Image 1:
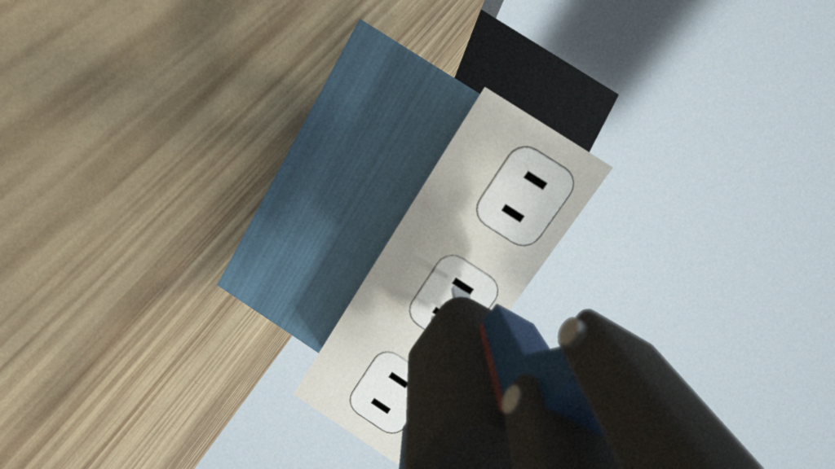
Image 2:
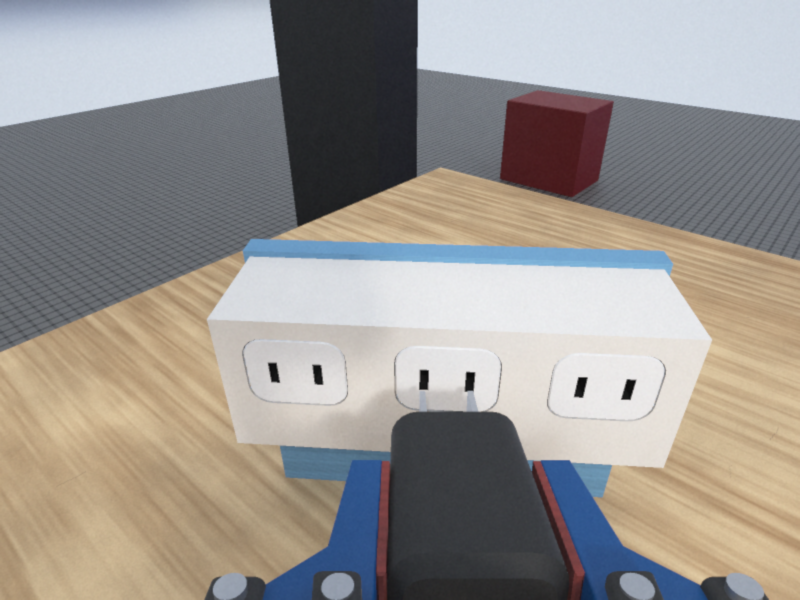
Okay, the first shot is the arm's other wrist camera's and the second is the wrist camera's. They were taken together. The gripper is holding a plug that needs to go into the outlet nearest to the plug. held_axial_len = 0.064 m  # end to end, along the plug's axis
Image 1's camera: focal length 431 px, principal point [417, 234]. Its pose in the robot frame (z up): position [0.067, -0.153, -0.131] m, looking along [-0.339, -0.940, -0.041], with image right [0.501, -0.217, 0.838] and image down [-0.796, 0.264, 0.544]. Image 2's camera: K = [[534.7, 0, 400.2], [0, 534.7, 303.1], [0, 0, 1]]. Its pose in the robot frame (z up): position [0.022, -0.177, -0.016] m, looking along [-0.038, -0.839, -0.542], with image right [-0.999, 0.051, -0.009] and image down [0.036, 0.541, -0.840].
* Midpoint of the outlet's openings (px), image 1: [452, 300]
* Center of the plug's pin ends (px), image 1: [449, 305]
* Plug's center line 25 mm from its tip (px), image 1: [456, 350]
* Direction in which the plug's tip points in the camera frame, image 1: [0.00, -0.34, 0.94]
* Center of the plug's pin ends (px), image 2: [445, 400]
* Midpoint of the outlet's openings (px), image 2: [446, 381]
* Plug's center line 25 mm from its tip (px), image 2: [454, 457]
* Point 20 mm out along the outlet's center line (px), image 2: [445, 434]
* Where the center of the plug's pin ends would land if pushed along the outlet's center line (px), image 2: [446, 383]
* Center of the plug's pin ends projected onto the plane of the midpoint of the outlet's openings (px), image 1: [451, 299]
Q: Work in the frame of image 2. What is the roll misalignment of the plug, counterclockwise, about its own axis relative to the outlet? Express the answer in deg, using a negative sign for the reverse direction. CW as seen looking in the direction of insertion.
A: 0
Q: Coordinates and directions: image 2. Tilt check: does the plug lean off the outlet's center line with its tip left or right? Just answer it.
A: Left
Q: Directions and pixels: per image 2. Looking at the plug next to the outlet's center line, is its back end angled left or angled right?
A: Right
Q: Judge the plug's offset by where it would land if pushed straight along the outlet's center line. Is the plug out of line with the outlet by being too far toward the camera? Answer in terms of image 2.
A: No
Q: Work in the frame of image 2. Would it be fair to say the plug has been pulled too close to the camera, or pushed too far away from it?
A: pushed
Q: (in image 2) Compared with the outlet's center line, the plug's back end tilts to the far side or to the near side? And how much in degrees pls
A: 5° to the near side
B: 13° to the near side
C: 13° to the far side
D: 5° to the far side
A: B
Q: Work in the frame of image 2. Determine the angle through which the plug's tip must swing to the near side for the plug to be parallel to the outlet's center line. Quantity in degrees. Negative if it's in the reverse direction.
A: 13
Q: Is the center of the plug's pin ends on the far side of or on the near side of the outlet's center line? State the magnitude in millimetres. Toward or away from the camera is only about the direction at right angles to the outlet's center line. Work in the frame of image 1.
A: 0.4 mm to the near side
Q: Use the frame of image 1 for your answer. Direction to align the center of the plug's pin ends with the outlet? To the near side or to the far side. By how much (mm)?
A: 0.4 mm to the far side
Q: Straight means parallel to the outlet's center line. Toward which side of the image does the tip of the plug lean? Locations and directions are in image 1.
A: Left
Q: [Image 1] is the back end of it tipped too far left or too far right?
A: right
